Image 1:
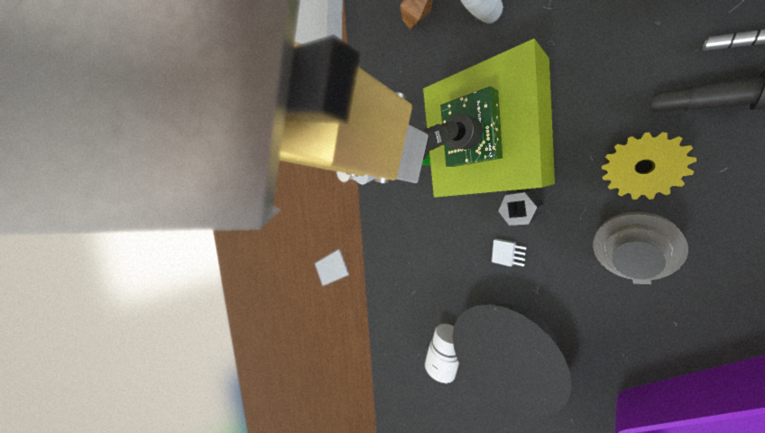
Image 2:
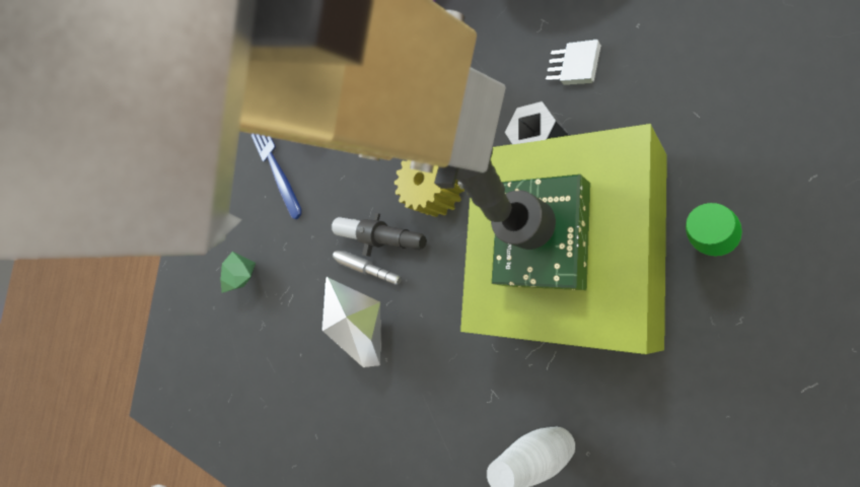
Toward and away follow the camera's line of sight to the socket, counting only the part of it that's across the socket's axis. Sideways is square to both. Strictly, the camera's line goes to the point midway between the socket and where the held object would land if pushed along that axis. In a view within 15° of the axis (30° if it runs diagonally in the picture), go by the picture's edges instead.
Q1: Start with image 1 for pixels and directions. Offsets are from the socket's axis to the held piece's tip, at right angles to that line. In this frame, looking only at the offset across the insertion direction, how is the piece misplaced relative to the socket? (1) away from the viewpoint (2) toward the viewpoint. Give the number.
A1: 2

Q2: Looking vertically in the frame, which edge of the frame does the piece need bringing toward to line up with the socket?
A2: The bottom edge

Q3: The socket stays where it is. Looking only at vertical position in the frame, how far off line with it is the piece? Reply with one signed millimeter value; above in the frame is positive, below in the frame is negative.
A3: +1.1 mm

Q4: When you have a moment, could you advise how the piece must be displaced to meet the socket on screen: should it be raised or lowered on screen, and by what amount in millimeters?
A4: Lowered, 1.1 mm

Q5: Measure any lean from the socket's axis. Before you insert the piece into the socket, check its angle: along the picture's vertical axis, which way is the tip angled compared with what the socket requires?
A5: Up

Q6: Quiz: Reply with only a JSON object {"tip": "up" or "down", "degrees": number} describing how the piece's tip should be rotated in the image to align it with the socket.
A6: {"tip": "down", "degrees": 19}
